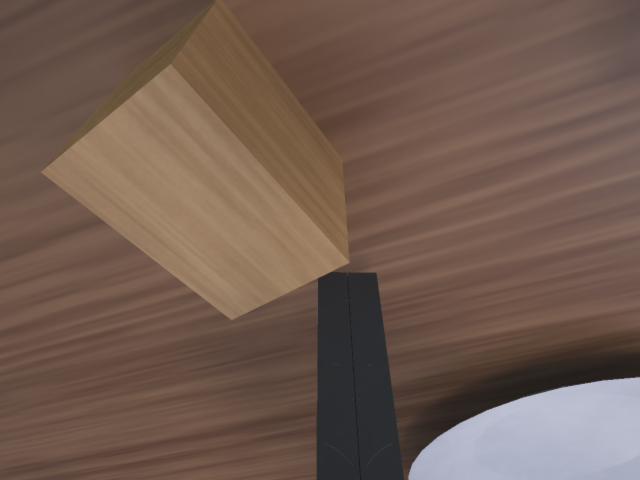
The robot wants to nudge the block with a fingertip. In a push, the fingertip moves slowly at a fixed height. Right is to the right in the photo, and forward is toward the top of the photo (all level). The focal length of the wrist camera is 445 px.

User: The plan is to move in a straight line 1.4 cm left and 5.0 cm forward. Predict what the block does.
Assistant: It slides, and turns counterclockwise by about 25° (seen from above).

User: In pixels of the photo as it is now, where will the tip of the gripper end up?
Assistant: (295, 138)

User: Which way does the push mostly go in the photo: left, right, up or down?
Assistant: up

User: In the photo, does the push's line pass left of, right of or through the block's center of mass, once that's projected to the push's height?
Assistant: Right of it

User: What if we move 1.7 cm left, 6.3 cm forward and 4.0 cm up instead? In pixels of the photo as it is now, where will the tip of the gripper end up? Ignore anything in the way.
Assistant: (260, 191)

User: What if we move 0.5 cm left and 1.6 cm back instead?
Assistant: (331, 315)

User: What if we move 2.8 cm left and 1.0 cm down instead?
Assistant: (259, 260)
